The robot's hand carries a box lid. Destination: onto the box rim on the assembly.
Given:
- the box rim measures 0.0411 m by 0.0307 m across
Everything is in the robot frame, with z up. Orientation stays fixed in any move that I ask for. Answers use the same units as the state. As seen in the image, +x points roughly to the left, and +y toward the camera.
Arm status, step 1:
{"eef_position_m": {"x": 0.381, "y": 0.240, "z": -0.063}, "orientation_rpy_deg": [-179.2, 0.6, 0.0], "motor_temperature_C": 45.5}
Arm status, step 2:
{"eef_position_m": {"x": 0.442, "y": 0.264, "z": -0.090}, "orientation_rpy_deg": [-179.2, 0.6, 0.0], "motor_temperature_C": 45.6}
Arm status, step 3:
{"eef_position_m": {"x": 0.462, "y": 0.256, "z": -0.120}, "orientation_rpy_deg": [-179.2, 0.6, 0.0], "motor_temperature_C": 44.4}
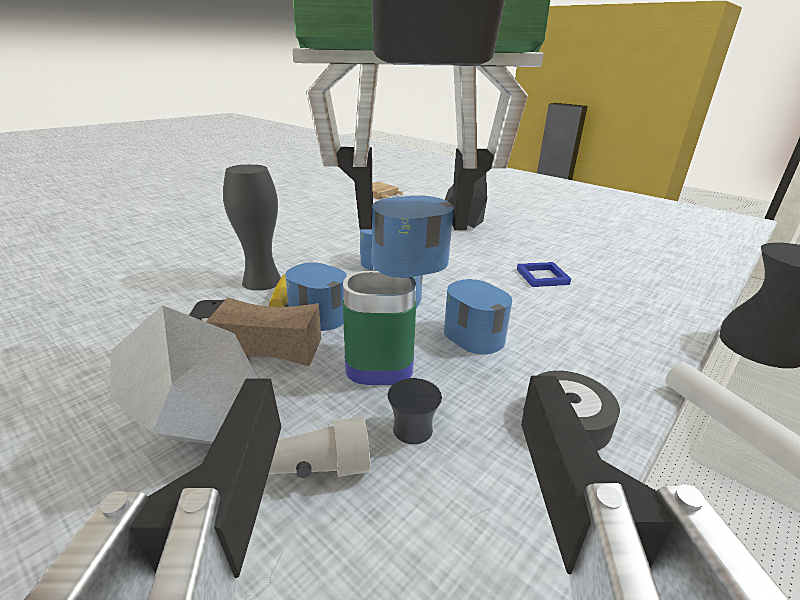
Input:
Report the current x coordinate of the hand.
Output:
0.462 m

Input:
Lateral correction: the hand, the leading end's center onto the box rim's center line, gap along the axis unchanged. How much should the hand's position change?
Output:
{"x": 0.017, "y": 0.014, "z": 0.000}

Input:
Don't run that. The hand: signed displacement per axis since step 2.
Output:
{"x": 0.020, "y": -0.008, "z": -0.030}
